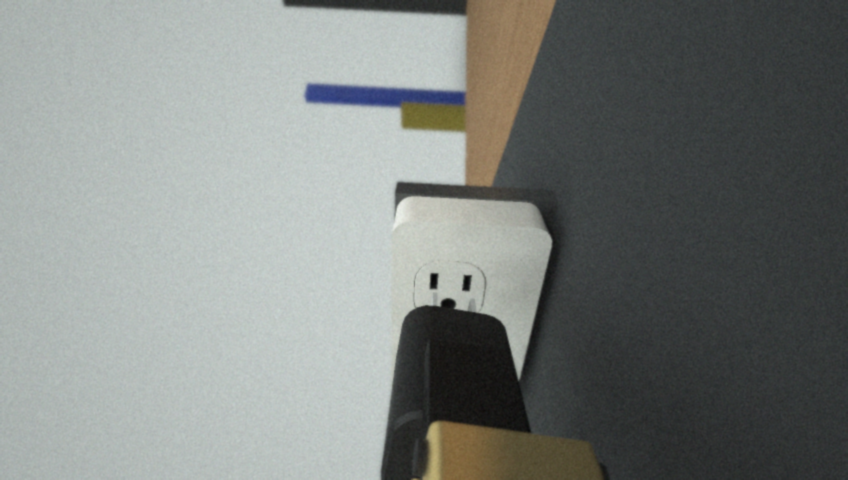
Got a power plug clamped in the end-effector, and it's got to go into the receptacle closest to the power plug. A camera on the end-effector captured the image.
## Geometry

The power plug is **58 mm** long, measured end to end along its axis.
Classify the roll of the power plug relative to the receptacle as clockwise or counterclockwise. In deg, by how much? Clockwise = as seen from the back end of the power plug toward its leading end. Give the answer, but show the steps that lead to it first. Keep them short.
Across its leading end, its midline runs from (428, 311) to (469, 318)
Matched to the receptacle, that would run from (428, 314) to (469, 316)
So it's rolled about 7° clockwise
Answer: 7° clockwise

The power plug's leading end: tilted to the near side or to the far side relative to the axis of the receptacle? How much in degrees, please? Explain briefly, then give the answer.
If it were straight, the power plug would be seen about 42° from end-on
It's seen about 34° from end-on
Its back end leans 42 - 34 = 8° to the near side, so its leading end points to the far side
Answer: 8° to the far side

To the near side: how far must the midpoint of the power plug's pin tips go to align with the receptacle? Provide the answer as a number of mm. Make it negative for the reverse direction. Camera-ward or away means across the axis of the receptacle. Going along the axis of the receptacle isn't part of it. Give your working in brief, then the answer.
Leading end at (449, 315), receptacle at (449, 292)
Gap along the axis ≈ 19.7 mm
Pushed straight in, it lands at (448, 280)
Its miss has a component of 12.4 px to the near side
Scale that way ≈ 2.05 px/mm
Offset = 12.4 / 2.05 = 6.0 mm
Answer: -6.0

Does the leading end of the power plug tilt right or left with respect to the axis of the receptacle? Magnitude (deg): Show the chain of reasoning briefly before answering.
Leading end at (449, 315)
10 mm back along its center line: (449, 333)
If it were straight, that would be at (449, 336)
The difference has a component of 0.4 px right
At about 3.11 px/mm, that's 0.4 / 3.11 = 0.1 mm
Its back end leans asin(0.1 / 10) = 1° that way, so its leading end points left
Answer: 1° left
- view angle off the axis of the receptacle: 39°
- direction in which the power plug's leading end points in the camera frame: [0.03, -0.41, 0.91]
